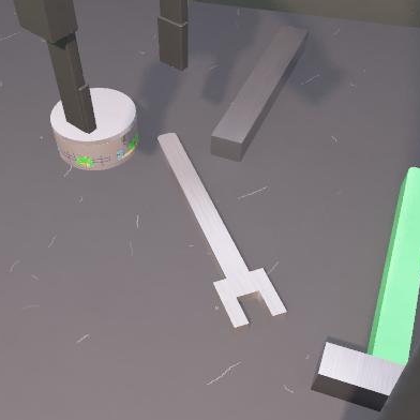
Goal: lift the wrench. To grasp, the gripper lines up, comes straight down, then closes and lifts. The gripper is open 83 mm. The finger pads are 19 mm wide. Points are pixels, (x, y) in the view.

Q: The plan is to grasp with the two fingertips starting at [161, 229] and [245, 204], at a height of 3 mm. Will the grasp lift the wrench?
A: Yes.
